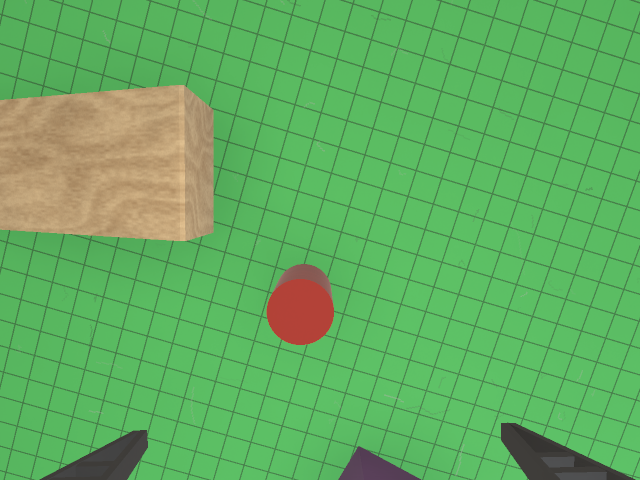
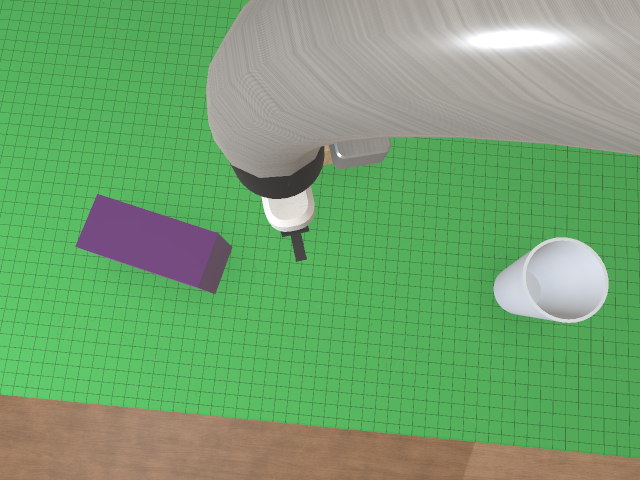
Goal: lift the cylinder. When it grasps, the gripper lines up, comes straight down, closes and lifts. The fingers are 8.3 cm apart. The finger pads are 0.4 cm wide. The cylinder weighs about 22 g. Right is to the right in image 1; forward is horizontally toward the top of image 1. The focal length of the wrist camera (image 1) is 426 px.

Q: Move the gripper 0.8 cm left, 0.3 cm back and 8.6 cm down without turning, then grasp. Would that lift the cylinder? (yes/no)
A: no

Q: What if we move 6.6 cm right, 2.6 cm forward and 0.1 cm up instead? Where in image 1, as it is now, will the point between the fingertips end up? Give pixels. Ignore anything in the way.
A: (614, 326)

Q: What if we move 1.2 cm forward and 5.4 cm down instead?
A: (322, 321)

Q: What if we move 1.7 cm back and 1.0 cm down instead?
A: (323, 476)

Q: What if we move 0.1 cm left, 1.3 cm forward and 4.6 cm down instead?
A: (319, 323)
